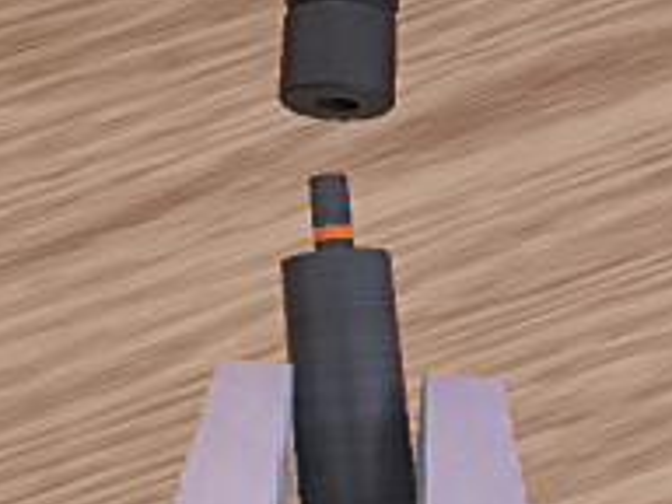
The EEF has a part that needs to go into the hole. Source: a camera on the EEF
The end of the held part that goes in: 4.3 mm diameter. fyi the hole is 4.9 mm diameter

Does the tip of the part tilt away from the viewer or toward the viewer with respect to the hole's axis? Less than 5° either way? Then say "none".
none
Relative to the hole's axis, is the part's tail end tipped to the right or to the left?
right
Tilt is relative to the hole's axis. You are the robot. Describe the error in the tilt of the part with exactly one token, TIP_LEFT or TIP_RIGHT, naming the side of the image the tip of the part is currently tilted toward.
TIP_LEFT
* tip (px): (327, 177)
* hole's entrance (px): (336, 105)
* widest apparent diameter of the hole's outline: 44 px
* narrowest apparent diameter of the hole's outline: 14 px
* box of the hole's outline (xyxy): [314, 97, 358, 111]
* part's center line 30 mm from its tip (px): (355, 471)
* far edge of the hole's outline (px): (335, 111)
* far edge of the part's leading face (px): (327, 181)
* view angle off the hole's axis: 72°
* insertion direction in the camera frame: [0.06, -0.93, 0.37]
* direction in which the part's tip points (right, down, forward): [-0.08, -0.93, 0.35]
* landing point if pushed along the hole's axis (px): (331, 108)
